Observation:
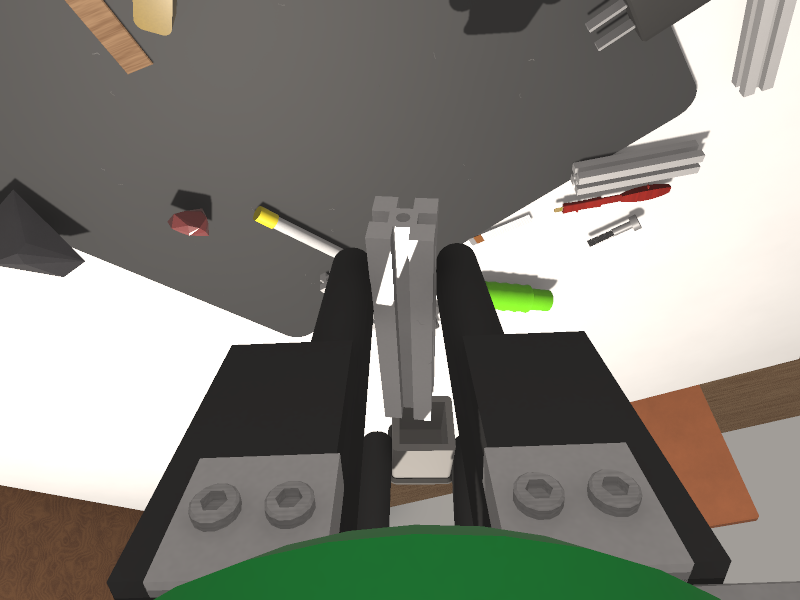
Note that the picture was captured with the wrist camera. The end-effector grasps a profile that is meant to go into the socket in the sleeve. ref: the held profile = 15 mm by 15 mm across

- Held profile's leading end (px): (410, 399)
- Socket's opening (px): (423, 422)
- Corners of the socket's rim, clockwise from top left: (399, 401), (444, 401), (448, 443), (399, 443)
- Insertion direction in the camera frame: [-0.02, 0.68, 0.73]
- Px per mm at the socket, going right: 2.9
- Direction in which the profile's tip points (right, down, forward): [0.04, 0.67, 0.74]
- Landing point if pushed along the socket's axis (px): (409, 416)
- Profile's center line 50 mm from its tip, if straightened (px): (416, 297)

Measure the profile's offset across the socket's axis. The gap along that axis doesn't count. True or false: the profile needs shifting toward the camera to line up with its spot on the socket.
True

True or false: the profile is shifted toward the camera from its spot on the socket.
False

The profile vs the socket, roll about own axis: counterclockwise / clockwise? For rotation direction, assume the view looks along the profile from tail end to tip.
Clockwise

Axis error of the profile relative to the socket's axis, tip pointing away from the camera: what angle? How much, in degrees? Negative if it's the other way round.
+1

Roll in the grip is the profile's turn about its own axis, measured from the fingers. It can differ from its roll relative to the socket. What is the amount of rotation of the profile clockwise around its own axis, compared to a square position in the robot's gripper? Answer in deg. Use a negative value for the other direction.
+8
